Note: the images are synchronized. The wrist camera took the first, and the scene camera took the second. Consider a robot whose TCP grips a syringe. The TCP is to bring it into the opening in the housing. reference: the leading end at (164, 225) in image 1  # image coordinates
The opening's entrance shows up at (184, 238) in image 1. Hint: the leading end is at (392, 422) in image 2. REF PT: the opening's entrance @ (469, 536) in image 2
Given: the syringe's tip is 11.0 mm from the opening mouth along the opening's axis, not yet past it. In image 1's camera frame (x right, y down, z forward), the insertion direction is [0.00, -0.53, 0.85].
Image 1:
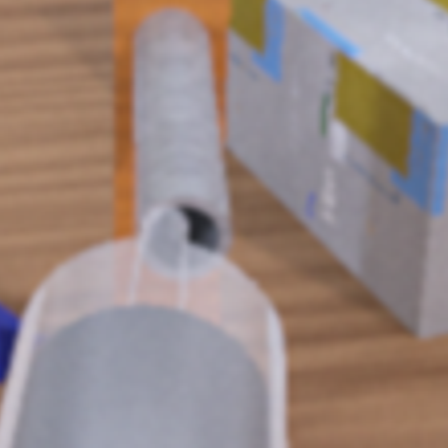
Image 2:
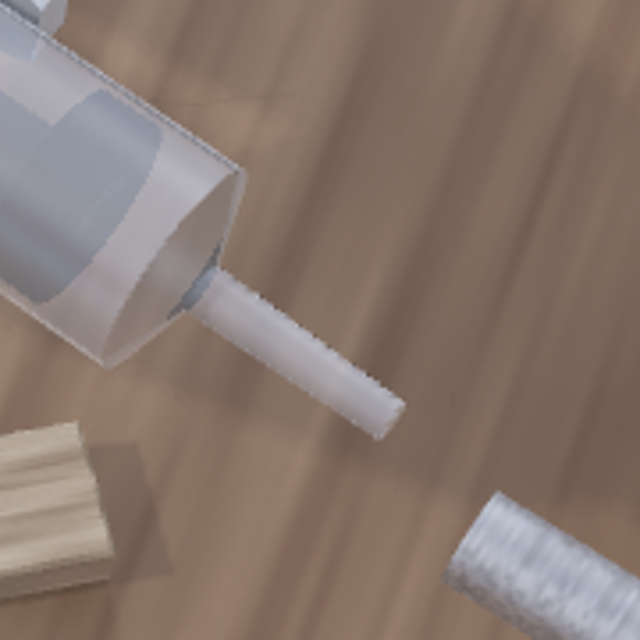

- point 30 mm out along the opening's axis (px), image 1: (194, 391)
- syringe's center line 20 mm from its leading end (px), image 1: (153, 331)
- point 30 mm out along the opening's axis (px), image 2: (190, 363)
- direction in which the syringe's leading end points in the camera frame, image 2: [0.78, 0.58, -0.24]
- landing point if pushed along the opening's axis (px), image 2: (497, 486)
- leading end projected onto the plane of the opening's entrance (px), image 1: (162, 177)
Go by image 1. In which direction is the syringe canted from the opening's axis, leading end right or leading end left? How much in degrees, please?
3.9° right
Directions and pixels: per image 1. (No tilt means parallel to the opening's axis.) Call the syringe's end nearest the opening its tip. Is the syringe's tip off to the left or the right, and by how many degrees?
The right, 3.9°
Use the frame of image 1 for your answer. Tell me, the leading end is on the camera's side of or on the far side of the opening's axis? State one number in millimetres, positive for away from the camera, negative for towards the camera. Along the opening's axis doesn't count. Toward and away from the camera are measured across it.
-6.8
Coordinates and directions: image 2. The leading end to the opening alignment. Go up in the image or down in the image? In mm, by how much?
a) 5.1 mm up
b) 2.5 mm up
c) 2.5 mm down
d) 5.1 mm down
d
